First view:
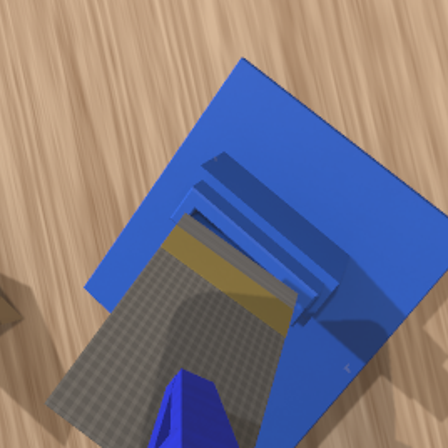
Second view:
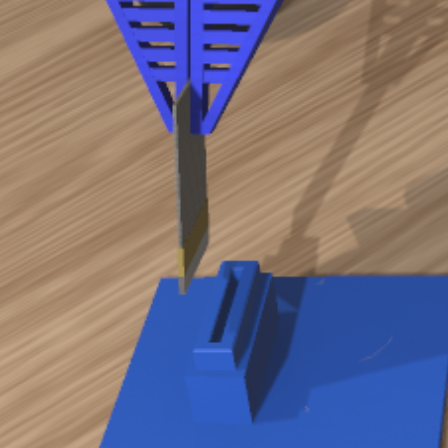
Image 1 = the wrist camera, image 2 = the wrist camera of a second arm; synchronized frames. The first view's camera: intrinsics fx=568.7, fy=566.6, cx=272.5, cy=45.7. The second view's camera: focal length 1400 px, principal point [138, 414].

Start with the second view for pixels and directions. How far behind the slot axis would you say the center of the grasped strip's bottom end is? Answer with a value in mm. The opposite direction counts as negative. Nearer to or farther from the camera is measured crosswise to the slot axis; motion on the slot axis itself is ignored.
1.7
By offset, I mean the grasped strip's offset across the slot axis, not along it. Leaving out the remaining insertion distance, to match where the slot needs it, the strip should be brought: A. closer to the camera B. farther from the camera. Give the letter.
A
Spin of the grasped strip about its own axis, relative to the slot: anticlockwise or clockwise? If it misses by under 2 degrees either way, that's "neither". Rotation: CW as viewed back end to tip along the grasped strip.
neither
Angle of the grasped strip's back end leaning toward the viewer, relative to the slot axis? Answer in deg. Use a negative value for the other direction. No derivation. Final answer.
-7
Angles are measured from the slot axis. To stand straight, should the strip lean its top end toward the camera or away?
toward
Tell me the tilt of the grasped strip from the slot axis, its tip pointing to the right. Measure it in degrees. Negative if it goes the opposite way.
-8
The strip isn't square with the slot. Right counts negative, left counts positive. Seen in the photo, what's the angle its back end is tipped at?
-8°
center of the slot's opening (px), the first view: [240, 256]
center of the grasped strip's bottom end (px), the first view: [239, 255]
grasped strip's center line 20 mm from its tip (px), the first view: [198, 341]
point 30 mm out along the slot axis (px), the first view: [161, 346]
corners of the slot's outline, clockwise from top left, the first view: [194, 209], [295, 296], [288, 305], [188, 217]
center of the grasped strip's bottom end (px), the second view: [194, 267]
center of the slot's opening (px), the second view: [226, 303]
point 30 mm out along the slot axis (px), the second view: [203, 177]
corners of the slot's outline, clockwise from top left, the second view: [232, 268], [242, 268], [220, 341], [209, 341]
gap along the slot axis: 9.0 mm
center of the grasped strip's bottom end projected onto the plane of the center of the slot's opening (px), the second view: [201, 303]
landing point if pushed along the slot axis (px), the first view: [257, 235]
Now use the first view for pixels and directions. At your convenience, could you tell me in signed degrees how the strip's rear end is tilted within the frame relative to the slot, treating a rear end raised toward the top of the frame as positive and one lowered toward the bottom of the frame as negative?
-10°
